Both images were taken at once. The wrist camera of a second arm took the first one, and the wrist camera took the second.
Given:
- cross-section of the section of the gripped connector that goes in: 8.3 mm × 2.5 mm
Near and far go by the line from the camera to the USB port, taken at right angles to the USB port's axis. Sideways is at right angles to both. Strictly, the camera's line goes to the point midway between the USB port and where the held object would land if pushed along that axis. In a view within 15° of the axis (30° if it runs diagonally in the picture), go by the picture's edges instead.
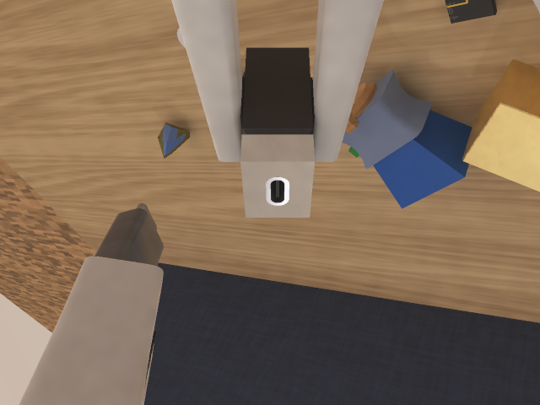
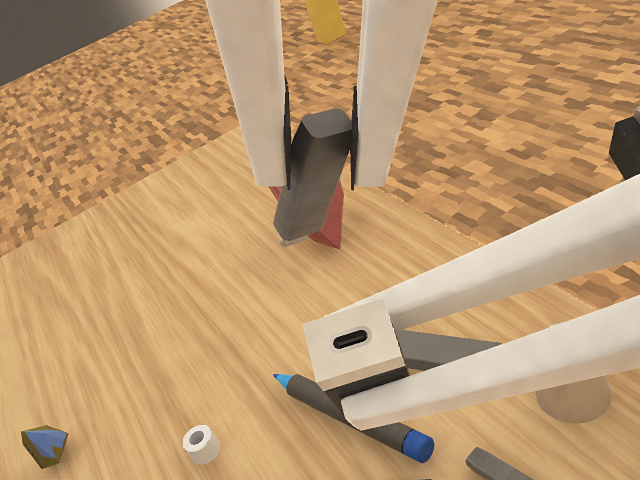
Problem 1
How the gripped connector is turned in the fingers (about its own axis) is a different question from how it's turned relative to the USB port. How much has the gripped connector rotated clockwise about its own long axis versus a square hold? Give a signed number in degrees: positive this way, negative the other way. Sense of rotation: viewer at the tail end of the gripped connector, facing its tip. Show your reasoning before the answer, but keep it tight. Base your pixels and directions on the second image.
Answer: Across its tip, its midline runs from (280, 245) to (306, 236)
Square in the fingers, that would run from (278, 238) to (308, 242)
So it's rolled about 30° counterclockwise
Answer: -30

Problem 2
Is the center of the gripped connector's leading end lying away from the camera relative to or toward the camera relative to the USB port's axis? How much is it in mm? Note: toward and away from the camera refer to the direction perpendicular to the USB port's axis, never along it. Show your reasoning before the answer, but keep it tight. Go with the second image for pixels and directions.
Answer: The second image: tip at (293, 240), USB port at (350, 339)
The first image: tip at (147, 217), USB port at (277, 191)
Let g be the gap along the axis, d the offset away from the second image's camera, and s the offset to the right in the second image
s ≈ -0.3 mm
In the second image it looks 31.2 mm out along the axis: 0.38 g + 0.92 d = 31.2
In the first image it looks 6.2 mm out along the axis: 0.8 g + 0.13 d - 0.58 s = 6.2
Solving: g = 2.2 mm, d = 33.0 mm
Answer: 33.0 mm away

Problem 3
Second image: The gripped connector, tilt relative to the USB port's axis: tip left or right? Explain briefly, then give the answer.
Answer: Tip at (293, 240)
30 mm back along its center line: (314, 167)
If it were straight, that would be at (259, 179)
The difference has a component of 54.4 px right
At about 4.24 px/mm, that's 54.4 / 4.24 = 12.8 mm
Its tail end leans asin(12.8 / 30) = 25° that way, so its tip points left
Answer: Left

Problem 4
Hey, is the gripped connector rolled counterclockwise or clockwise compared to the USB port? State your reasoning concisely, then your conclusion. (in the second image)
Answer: Across its tip, its midline runs from (280, 245) to (306, 236)
Matched to the USB port, that would run from (279, 241) to (307, 239)
So it's rolled about 17° counterclockwise
Answer: Counterclockwise
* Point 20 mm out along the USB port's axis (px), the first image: (277, 266)
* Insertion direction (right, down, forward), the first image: [0.00, -0.83, 0.56]
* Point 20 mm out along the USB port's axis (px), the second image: (333, 309)
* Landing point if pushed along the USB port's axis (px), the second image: (295, 243)
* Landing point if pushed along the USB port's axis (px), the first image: (148, 210)
